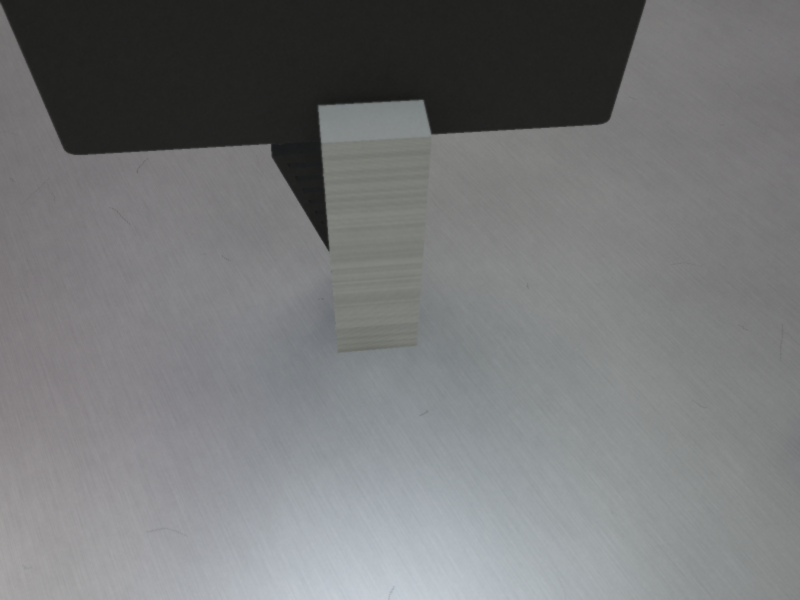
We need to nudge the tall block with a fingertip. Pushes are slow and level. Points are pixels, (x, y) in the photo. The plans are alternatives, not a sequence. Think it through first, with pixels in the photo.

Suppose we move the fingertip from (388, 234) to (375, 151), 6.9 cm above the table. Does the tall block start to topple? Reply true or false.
Center of mass: (374, 243)
The push is 6.9 cm up, and the edge of the base is 0.7 cm past the center of mass.
Tipping takes table friction over about 0.1, and most tables have more.
Answer: true

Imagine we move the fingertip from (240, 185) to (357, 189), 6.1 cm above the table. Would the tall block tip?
Center of mass: (374, 243)
The push is 6.1 cm up, and the edge of the base is 1.3 cm past the center of mass.
Tipping takes table friction over about 0.2, and most tables have more.
Answer: Yes
